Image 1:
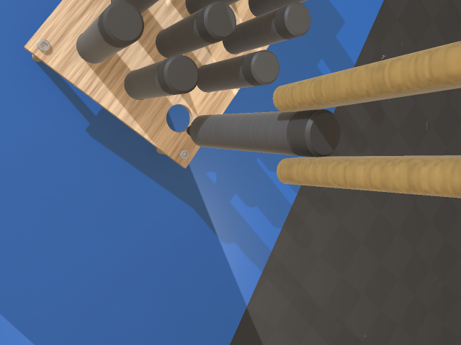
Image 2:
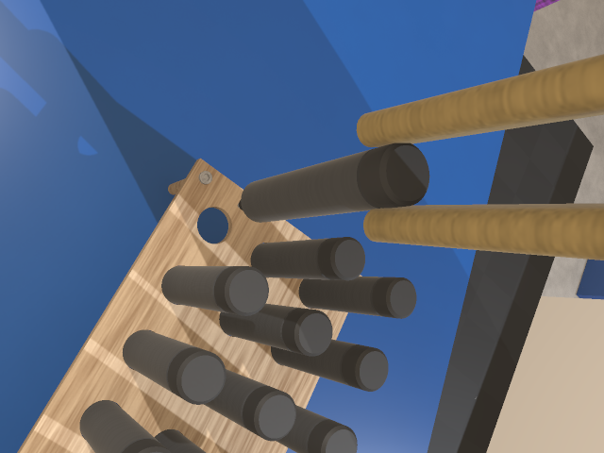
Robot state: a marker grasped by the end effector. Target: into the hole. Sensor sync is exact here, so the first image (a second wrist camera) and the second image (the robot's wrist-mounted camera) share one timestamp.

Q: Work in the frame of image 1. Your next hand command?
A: Tilt the marker's rear end 3 degrees toward the camera, pivoting on its leading end. Shift the marker 6.0 mm up in the image and 2.9 mm away from the camera. Then slide it straight in.
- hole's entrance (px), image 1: (179, 118)
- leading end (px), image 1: (186, 130)
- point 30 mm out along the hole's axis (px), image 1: (204, 118)
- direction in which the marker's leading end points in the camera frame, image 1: [-0.52, -0.10, 0.85]
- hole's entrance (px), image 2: (214, 225)
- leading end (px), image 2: (239, 205)
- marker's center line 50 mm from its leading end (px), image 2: (308, 192)
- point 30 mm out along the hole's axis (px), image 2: (249, 219)
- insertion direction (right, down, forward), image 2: [-0.54, 0.06, 0.84]
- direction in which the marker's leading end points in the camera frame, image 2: [-0.50, 0.04, 0.87]
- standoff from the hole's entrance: 16.6 mm
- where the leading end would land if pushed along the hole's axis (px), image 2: (220, 209)
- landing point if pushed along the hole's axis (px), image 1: (174, 129)
